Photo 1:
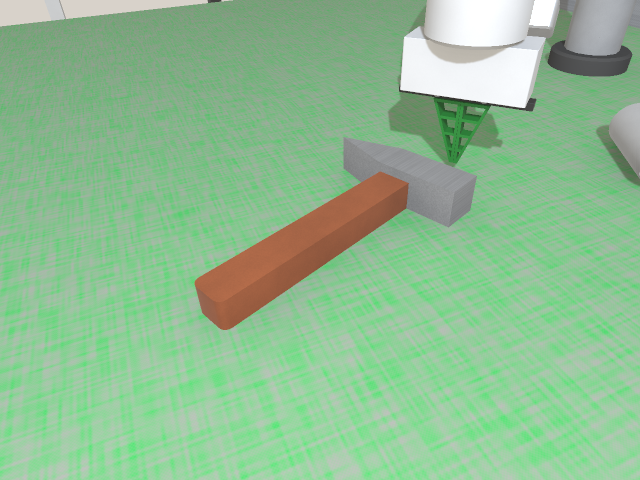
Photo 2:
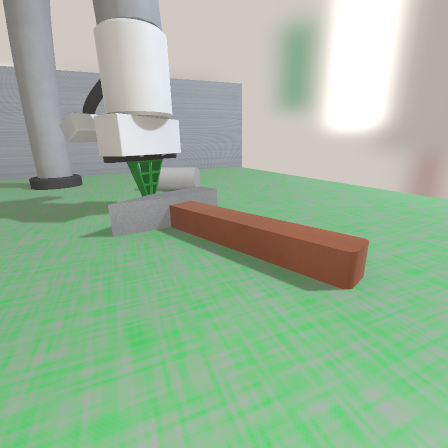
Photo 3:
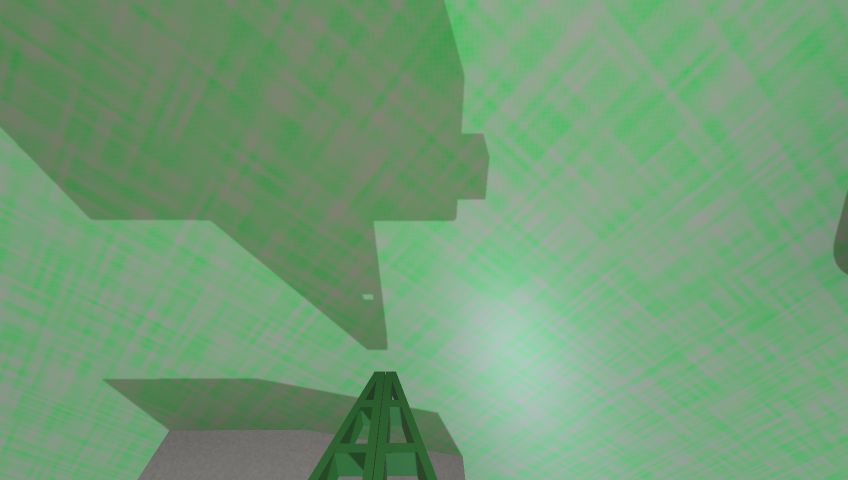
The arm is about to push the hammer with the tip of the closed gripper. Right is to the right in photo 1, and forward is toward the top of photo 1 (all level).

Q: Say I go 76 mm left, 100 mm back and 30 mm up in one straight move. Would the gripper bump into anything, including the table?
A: Yes
